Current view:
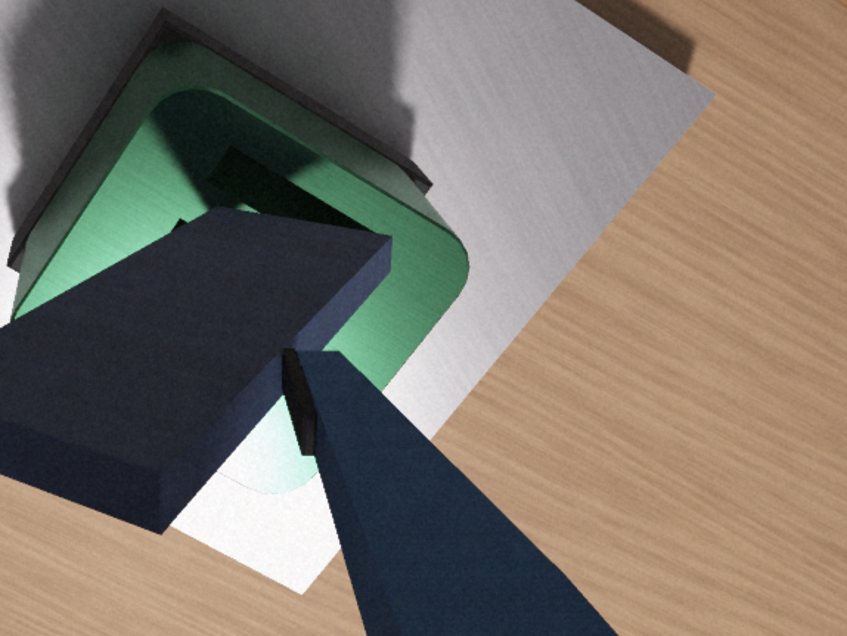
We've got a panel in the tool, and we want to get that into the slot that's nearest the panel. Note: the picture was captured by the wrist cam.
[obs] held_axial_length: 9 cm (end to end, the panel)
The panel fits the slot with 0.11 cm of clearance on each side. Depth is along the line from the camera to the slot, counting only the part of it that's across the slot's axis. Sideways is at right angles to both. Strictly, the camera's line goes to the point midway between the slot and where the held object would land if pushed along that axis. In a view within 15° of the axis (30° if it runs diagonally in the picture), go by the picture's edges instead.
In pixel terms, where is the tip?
(300, 236)

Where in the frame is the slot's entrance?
(293, 208)

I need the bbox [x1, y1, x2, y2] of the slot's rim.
[205, 145, 380, 269]

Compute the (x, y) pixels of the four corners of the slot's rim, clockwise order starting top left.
(230, 145), (380, 235), (354, 269), (205, 181)

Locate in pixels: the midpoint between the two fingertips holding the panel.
(103, 368)

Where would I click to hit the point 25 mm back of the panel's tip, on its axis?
(250, 275)

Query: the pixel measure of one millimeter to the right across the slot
5.0

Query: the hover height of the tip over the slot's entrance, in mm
10.8 mm

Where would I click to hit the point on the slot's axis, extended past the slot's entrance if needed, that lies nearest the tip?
(304, 231)

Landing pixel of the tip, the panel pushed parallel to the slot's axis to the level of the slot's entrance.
(289, 213)

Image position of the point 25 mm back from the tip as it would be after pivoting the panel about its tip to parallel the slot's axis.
(329, 303)

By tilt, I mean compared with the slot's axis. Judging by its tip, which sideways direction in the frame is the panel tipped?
Right

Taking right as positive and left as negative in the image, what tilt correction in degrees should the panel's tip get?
-24°

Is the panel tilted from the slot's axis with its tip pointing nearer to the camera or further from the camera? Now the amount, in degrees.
further, 21°

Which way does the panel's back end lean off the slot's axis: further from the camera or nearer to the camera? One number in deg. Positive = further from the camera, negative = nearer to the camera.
-21

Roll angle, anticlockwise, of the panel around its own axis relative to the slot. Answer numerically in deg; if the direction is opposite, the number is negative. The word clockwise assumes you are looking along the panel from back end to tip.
33

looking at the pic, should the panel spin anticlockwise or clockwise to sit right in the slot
clockwise

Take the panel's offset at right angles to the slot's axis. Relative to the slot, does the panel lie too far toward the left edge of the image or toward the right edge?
It lies too far toward the left edge.

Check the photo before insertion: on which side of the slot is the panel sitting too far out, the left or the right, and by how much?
The left, 1.1 mm
